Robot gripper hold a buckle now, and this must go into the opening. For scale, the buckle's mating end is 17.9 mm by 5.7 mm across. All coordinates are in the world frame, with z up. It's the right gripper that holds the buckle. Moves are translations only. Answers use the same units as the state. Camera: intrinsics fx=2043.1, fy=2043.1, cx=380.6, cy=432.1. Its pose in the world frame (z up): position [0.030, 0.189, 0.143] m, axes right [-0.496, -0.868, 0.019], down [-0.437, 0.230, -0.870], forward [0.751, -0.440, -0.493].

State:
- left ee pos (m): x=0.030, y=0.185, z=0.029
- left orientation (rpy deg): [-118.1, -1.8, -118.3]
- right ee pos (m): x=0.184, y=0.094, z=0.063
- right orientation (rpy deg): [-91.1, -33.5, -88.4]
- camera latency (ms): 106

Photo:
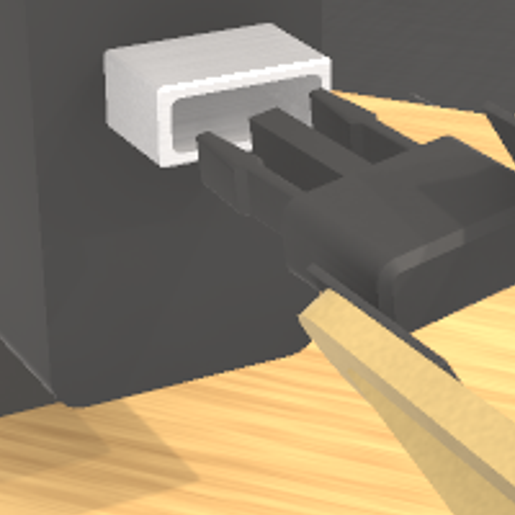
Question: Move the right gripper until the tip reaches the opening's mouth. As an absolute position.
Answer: x=0.192, y=0.092, z=0.062
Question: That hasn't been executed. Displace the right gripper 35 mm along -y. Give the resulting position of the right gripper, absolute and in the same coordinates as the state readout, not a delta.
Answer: x=0.184, y=0.059, z=0.063
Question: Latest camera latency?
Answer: 106 ms
